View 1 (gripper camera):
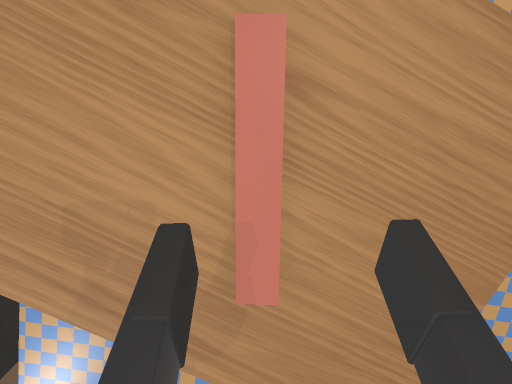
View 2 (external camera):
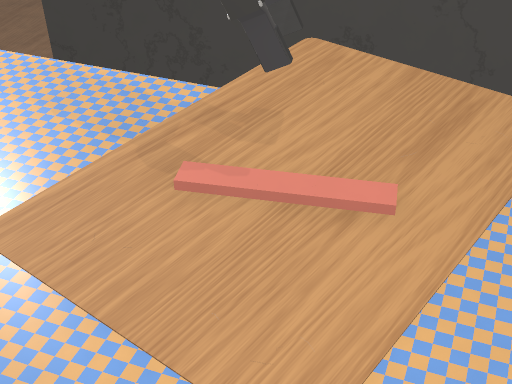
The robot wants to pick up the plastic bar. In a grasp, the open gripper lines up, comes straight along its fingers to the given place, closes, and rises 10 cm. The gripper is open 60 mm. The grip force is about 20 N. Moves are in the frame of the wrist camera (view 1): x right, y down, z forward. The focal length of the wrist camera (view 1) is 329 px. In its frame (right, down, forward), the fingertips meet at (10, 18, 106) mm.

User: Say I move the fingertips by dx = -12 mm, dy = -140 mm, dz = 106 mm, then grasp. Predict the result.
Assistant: The fingers miss it, and close on air.

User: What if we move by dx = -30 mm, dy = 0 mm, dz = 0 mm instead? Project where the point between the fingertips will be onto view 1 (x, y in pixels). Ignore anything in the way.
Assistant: (196, 248)

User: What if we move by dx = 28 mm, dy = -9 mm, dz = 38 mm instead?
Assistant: (343, 214)

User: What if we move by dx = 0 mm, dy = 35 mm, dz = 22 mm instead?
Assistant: (282, 329)

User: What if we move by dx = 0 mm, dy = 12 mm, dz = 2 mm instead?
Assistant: (287, 283)

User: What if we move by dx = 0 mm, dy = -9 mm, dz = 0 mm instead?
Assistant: (287, 221)

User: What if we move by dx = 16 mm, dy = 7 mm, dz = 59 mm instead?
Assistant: (309, 243)

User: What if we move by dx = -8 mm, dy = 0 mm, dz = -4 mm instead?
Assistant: (262, 252)
